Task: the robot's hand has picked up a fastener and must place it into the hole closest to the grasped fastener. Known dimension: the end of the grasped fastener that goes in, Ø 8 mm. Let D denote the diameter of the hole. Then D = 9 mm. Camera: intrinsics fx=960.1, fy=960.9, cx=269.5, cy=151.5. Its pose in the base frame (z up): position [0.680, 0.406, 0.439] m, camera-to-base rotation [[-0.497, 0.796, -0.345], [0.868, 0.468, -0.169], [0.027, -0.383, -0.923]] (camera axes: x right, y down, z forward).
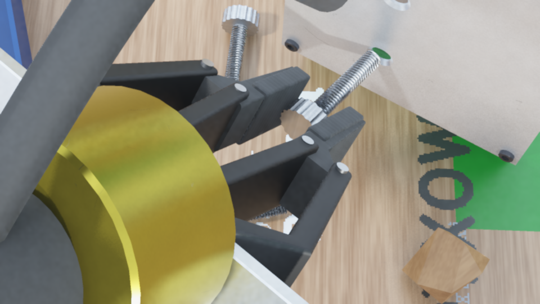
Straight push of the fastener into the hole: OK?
No. Swing the fastener's back end 12° to the right and 10° away from the viewer, pivoting on its tip. Move the fastener 2 mm to the right and 1 mm away from the viewer. Then slide it straight in.
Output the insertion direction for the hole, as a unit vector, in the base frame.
[-1.00, 0.00, 0.00]
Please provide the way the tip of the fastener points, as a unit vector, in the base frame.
[-0.96, 0.18, -0.19]
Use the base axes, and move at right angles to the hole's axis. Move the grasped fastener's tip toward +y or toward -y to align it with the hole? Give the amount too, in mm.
+y, 2 mm
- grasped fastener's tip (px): (373, 58)
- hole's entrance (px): (379, 56)
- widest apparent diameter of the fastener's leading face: 19 px
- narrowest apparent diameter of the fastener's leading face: 11 px
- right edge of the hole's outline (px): (389, 62)
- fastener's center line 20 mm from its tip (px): (344, 86)
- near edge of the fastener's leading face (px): (376, 53)
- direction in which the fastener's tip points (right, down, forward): [0.63, -0.61, 0.48]
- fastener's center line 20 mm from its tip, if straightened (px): (350, 96)
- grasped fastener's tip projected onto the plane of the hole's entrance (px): (376, 53)
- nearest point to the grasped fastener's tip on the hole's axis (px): (376, 61)
